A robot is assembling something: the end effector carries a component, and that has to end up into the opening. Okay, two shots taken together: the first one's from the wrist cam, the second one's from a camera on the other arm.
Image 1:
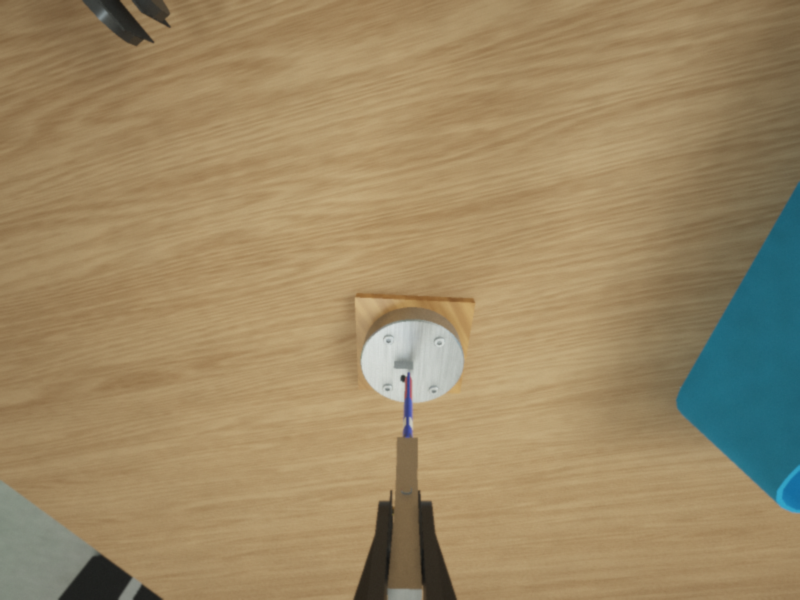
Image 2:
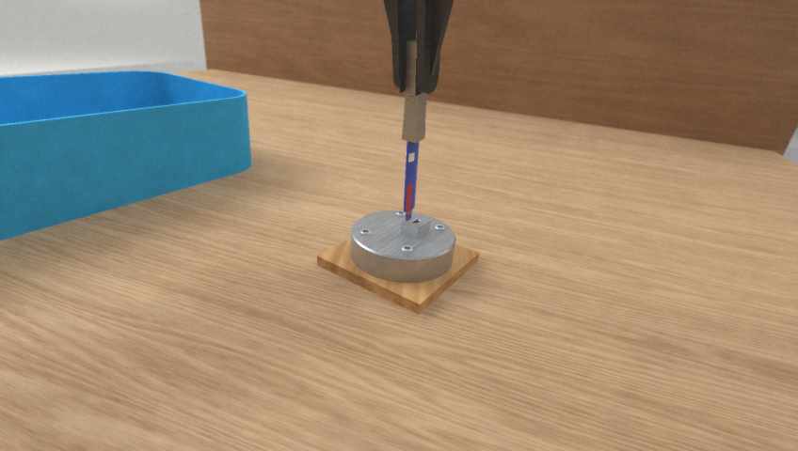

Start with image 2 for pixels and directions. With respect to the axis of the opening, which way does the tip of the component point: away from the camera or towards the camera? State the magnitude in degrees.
5° away
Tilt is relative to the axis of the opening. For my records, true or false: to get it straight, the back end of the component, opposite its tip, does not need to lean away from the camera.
False
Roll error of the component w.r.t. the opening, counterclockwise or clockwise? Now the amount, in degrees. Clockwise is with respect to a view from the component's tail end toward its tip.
Unclear from this view: probably between 25° clockwise and 7° counterclockwise. I'd look again from closer, or from another side.
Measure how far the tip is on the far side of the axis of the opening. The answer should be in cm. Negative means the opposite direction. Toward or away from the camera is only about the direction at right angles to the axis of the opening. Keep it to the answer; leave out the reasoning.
-0.2
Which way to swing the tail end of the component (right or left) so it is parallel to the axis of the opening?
Right
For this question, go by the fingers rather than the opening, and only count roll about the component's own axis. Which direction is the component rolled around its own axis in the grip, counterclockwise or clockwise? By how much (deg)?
Hard to tell from this view: somewhere between 9° clockwise and 24° counterclockwise. A closer look or another angle would help.
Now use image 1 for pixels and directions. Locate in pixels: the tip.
x=408, y=375
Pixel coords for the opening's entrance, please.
x=403, y=378
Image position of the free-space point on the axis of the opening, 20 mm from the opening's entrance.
x=402, y=406
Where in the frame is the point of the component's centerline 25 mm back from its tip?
x=408, y=408
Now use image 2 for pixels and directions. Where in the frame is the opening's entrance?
x=416, y=221
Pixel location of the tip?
x=408, y=218
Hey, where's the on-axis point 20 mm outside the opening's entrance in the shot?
x=420, y=188
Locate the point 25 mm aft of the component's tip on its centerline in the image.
x=410, y=177
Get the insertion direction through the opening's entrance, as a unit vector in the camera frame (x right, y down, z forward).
[-0.08, 0.90, 0.44]
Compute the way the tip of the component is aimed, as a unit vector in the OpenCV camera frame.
[-0.04, 0.86, 0.51]
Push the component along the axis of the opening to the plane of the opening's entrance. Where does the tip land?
x=408, y=221
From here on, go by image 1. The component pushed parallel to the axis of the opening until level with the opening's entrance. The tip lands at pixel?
x=408, y=373
